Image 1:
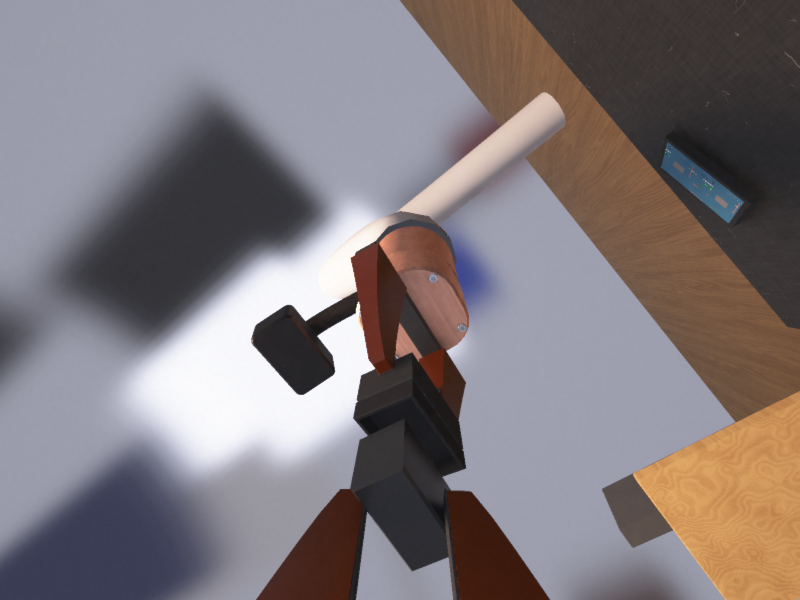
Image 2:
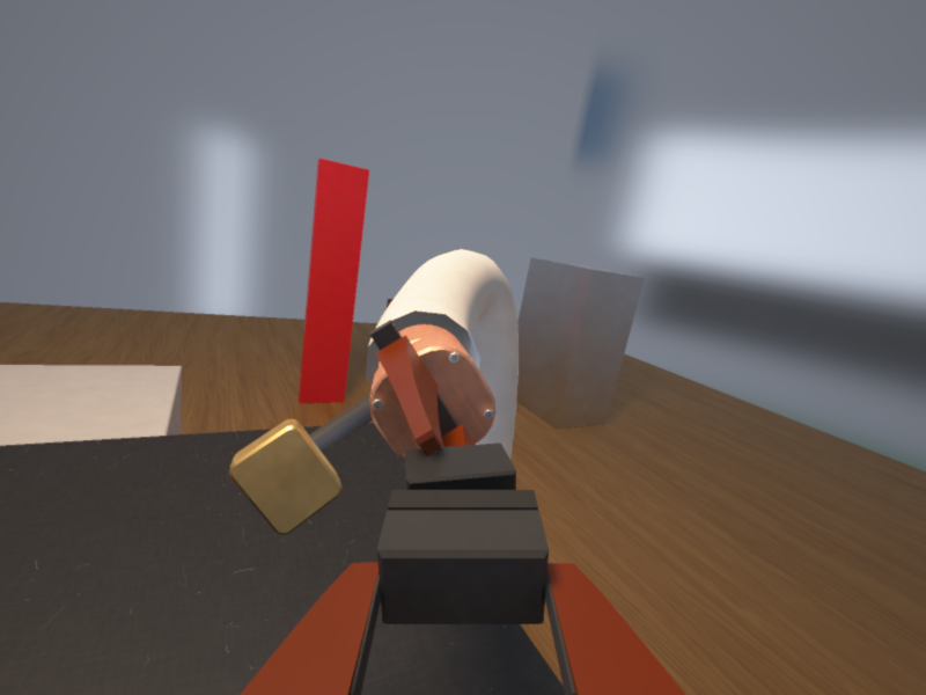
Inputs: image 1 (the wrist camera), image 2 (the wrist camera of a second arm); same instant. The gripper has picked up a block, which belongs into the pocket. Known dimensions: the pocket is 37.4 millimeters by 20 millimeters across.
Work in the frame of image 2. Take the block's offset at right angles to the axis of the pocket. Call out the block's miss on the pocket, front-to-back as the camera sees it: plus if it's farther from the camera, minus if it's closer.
-1.4 mm

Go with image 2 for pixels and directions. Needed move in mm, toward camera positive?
-1.4 mm

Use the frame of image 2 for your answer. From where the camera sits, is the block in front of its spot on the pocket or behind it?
in front

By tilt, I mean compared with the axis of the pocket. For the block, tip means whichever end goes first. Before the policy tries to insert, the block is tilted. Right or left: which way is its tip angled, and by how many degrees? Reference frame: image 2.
Right, 9.0 degrees

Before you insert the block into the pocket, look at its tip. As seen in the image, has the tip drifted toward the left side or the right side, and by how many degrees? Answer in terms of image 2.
The right side, 9.0 degrees

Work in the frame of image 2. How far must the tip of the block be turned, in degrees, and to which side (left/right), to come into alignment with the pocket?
9.0 degrees, left

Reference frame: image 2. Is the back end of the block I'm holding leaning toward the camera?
No.

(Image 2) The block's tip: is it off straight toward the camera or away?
Toward, by 5.3°.
